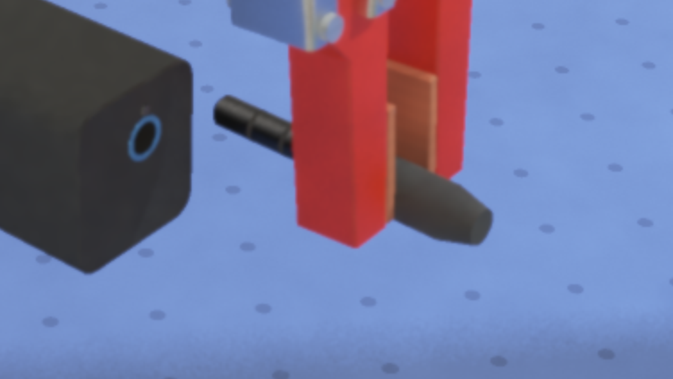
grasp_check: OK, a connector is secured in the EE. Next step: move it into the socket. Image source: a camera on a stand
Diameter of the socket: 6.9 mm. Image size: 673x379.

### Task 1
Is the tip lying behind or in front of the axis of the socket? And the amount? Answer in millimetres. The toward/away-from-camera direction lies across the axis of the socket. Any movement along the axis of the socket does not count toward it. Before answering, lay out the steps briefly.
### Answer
Tip at (220, 108), socket at (144, 138)
Gap along the axis ≈ 9.2 mm
Pushed straight in, it lands at (182, 91)
Its miss has a component of 15.7 px away from the viewer
Scale that way ≈ 2.88 px/mm
Offset = 15.7 / 2.88 = 5.5 mm
Final answer: behind, 5.5 mm
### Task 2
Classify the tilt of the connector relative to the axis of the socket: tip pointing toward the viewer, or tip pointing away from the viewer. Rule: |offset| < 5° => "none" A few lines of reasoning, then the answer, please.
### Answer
Tip at (220, 108)
50 mm back along its center line: (440, 208)
If it were straight, that would be at (443, 206)
The difference has a component of 1.9 px toward the viewer
At about 2.49 px/mm, that's 1.9 / 2.49 = 0.8 mm
Its tail end leans asin(0.8 / 50) = 1° that way, so its tip points away from the viewer
Final answer: none
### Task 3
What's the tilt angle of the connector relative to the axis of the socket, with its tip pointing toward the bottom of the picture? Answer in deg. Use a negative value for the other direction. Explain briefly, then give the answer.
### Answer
Tip at (220, 108)
50 mm back along its center line: (440, 208)
If it were straight, that would be at (443, 206)
The difference has a component of 3.1 px toward the bottom of the picture
At about 5.72 px/mm, that's 3.1 / 5.72 = 0.5 mm
Its tail end leans asin(0.5 / 50) = 1° that way, so its tip points toward the top of the picture
Final answer: -1
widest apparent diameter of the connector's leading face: 24 px
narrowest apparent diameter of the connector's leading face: 13 px
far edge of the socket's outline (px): (153, 141)
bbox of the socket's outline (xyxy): [132, 120, 156, 155]
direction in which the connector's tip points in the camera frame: [-0.75, -0.31, 0.59]
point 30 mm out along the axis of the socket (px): (271, 196)
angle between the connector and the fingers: 93°
